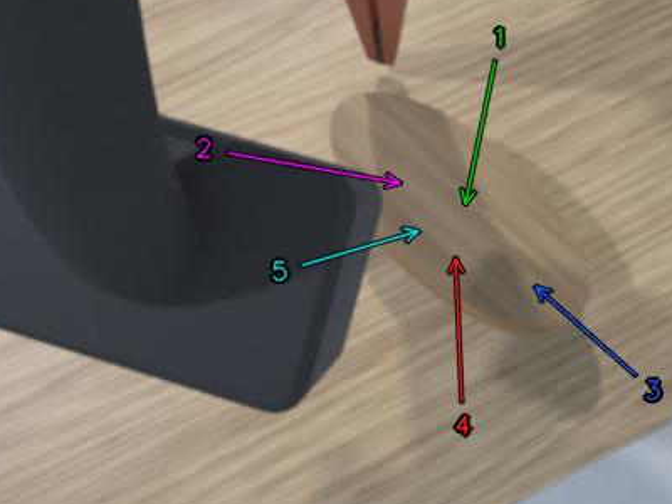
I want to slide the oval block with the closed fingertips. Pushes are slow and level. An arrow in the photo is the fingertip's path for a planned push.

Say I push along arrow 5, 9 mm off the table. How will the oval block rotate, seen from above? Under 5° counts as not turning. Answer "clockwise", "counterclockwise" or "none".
none
